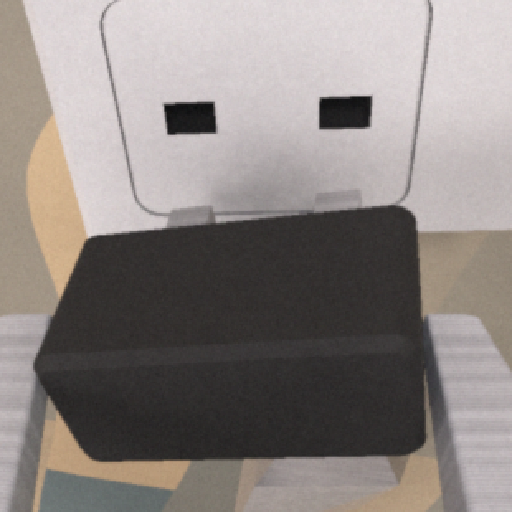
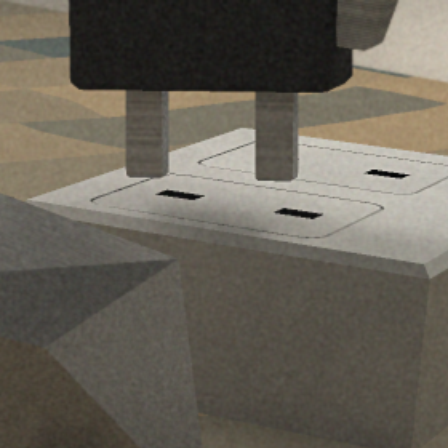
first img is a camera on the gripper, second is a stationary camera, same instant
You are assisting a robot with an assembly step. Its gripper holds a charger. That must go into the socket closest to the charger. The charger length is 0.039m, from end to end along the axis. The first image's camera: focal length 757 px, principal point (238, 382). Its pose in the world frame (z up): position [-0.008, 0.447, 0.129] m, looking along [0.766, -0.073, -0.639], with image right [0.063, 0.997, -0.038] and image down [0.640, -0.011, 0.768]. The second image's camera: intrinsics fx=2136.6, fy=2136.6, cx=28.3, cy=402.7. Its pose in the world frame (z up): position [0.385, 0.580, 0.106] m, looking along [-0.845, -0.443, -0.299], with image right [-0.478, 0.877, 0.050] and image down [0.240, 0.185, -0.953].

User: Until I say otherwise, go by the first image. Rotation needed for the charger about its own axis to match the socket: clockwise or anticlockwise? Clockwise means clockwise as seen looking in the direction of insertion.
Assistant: Clockwise
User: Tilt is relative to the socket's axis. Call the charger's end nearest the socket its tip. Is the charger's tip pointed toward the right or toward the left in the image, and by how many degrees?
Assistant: Toward the right, 5°
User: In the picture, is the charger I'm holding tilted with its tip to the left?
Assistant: No
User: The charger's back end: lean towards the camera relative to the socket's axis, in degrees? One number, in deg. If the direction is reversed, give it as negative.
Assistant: +1
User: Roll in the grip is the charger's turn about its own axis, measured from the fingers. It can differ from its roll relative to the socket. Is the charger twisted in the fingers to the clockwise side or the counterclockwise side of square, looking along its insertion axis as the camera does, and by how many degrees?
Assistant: the counterclockwise side, 13 degrees
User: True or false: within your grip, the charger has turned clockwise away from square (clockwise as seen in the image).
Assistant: False
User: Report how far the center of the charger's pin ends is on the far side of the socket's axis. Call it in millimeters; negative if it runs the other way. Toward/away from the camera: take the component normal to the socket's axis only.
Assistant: +11
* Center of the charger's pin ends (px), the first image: (265, 208)
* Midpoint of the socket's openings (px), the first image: (267, 115)
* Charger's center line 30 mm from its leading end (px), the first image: (239, 354)
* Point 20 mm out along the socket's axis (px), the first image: (265, 202)
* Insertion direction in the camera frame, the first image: [0.04, -0.77, 0.64]
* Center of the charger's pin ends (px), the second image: (211, 178)
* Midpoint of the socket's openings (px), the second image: (238, 204)
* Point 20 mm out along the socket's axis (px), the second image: (247, 87)
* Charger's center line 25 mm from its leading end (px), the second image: (211, 25)
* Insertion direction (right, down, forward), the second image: [-0.05, 0.95, 0.30]
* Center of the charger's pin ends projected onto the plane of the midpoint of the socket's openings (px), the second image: (208, 214)
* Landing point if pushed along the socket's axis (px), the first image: (266, 183)
